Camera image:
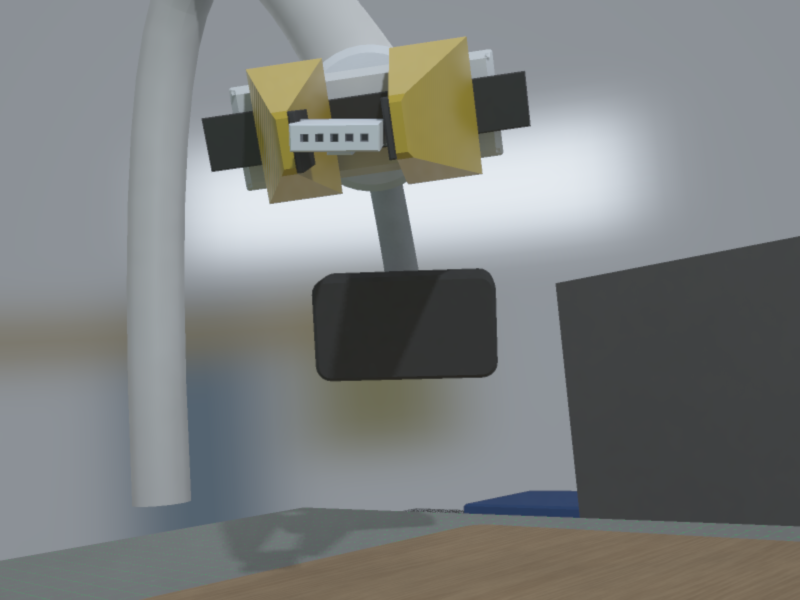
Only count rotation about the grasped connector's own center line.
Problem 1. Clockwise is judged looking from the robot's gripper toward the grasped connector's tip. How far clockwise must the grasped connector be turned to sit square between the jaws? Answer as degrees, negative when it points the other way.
8
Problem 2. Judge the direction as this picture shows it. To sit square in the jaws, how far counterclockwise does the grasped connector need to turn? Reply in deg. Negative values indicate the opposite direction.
8
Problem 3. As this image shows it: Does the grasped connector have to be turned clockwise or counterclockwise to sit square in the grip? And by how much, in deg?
counterclockwise, 8°
